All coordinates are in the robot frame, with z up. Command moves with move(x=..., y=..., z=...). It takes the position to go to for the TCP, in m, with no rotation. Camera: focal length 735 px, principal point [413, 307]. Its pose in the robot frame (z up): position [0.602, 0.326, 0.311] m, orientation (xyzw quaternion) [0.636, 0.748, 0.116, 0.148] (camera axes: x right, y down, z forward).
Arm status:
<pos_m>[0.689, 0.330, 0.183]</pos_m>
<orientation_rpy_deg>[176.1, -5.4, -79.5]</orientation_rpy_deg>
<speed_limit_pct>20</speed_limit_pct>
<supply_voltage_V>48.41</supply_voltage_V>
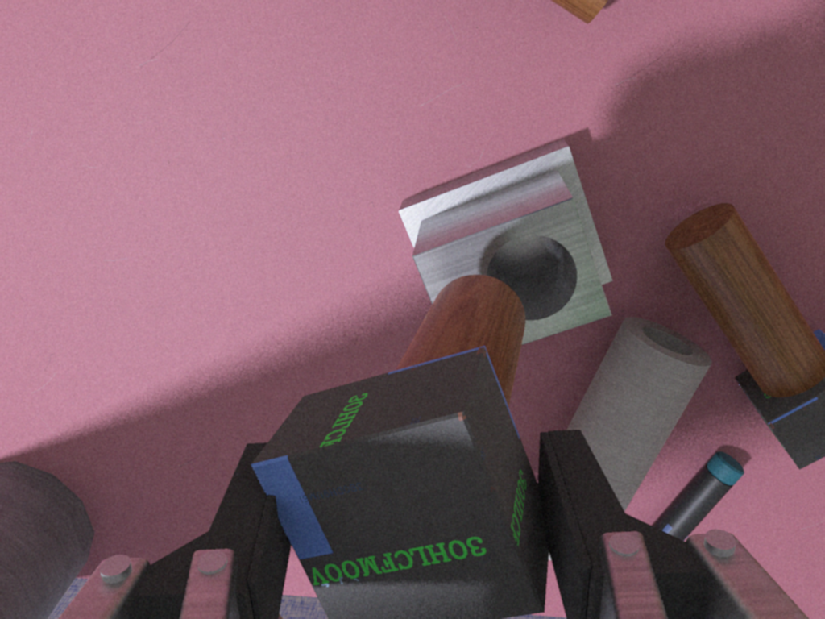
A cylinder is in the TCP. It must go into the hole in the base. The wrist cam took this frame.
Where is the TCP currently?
[0.689, 0.330, 0.183]

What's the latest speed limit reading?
20%

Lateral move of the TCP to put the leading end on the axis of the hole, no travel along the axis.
move(x=0.683, y=0.348, z=0.183)
